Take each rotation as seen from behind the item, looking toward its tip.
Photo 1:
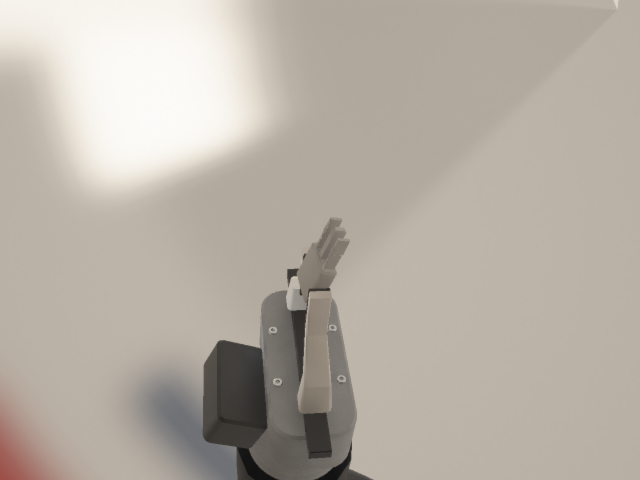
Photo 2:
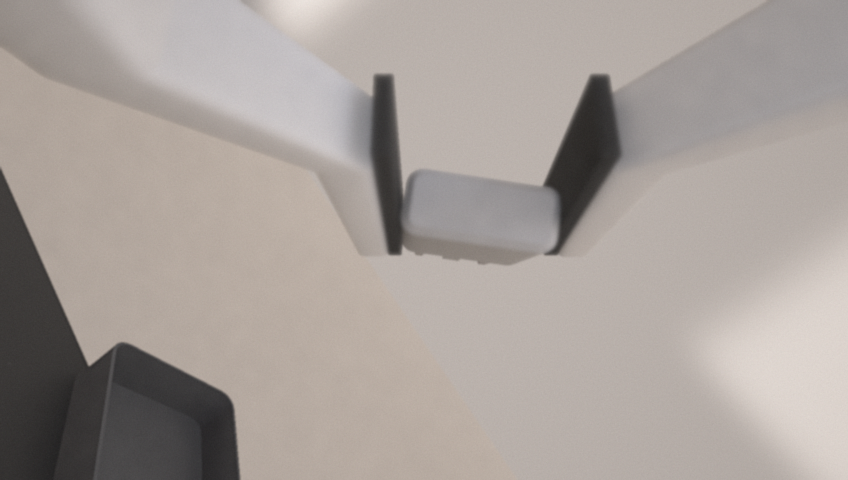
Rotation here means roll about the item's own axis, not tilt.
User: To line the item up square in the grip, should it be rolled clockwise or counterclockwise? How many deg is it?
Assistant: counterclockwise, 8°
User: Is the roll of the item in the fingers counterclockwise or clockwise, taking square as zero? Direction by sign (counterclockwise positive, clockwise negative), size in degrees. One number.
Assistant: -8
